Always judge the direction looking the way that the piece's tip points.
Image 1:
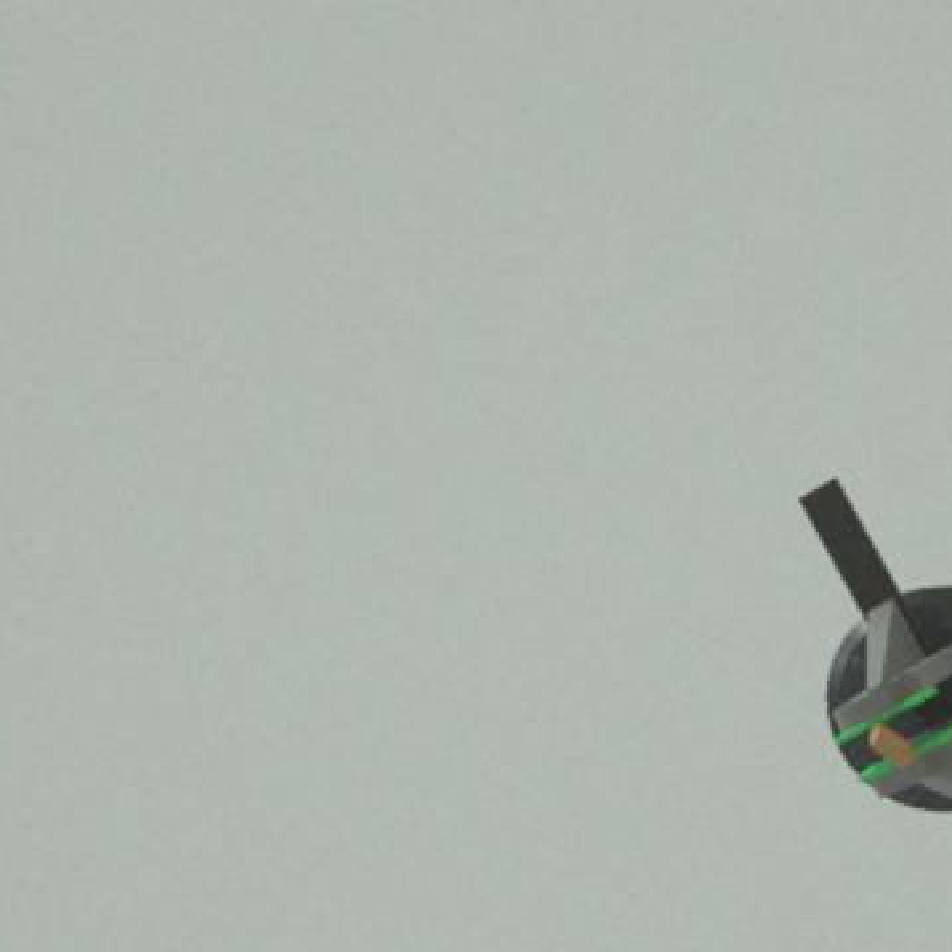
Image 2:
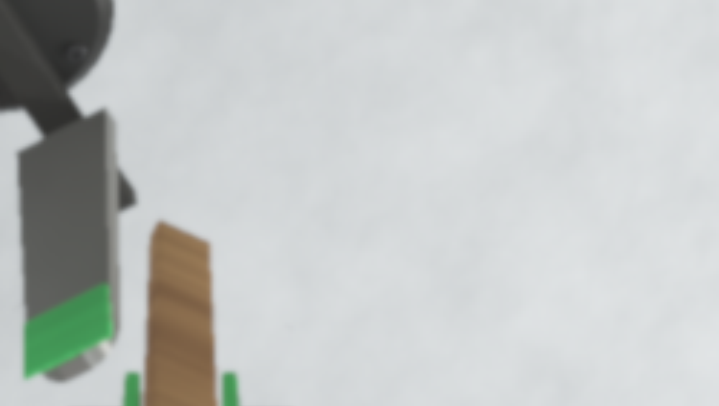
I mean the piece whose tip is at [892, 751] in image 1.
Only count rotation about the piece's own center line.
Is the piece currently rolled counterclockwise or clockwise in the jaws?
Clockwise
